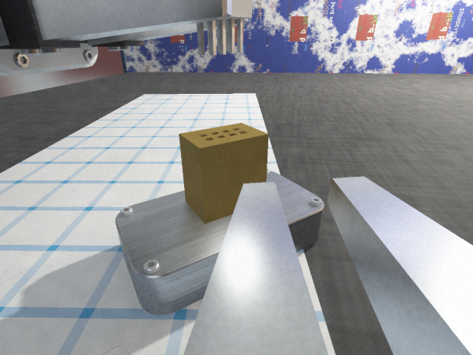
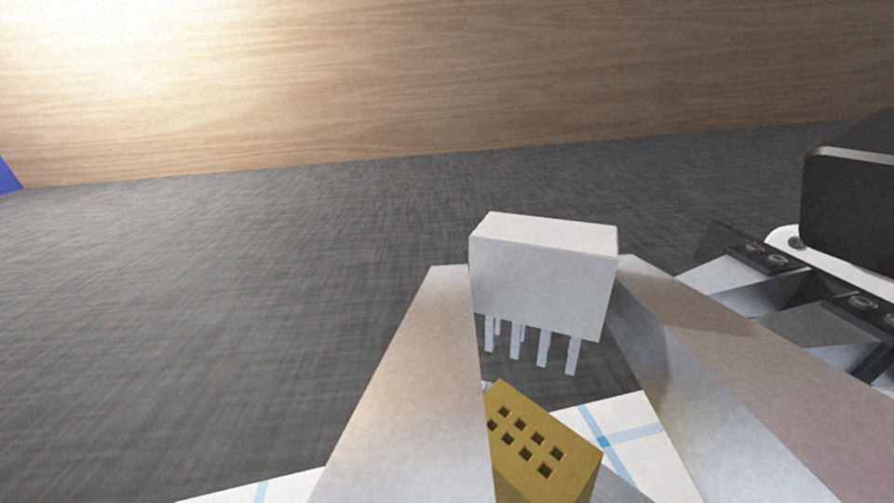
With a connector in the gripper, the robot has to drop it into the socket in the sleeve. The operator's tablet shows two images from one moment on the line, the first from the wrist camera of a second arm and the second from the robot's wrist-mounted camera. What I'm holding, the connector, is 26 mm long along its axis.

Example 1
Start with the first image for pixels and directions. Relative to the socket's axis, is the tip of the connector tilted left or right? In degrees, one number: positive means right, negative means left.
0
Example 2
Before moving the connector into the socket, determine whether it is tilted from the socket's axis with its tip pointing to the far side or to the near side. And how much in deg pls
2 deg to the far side
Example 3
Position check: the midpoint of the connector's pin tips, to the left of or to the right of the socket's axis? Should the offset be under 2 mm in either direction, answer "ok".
ok
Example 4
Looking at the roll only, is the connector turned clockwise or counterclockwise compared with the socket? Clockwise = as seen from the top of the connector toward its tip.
Counterclockwise
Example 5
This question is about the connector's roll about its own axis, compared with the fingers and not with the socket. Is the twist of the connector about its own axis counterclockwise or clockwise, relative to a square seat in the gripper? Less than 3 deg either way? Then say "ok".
Clockwise
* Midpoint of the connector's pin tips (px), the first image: x=221, y=53
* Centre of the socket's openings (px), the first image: x=223, y=133
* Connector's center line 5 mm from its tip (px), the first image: x=221, y=37
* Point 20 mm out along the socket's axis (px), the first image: x=222, y=81
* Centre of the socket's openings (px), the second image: x=523, y=438
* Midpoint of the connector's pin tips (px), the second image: x=530, y=350
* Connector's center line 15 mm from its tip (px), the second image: x=537, y=288
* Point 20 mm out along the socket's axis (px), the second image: x=527, y=383
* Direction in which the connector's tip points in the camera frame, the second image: [0.04, 0.88, 0.48]
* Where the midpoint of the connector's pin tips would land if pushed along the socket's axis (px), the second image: x=523, y=437
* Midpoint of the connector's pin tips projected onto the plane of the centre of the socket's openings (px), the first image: x=223, y=133
